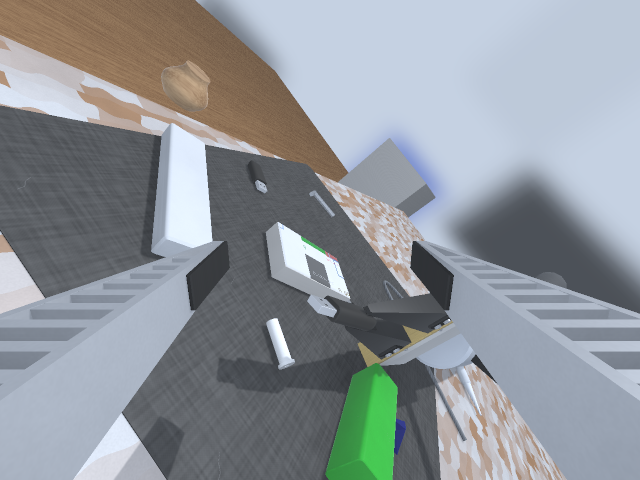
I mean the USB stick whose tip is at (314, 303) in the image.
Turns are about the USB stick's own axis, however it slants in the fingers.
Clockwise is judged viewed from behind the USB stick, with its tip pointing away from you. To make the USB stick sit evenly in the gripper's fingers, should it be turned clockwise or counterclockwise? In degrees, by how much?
Counterclockwise, 26 degrees
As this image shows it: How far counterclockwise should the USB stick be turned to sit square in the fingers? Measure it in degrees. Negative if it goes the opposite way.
-26
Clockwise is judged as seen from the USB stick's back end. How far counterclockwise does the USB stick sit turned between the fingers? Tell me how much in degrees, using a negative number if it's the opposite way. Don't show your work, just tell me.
-26
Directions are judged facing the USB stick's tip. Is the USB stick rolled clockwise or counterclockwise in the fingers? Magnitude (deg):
Counterclockwise, 26 degrees
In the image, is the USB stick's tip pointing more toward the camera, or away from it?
Toward
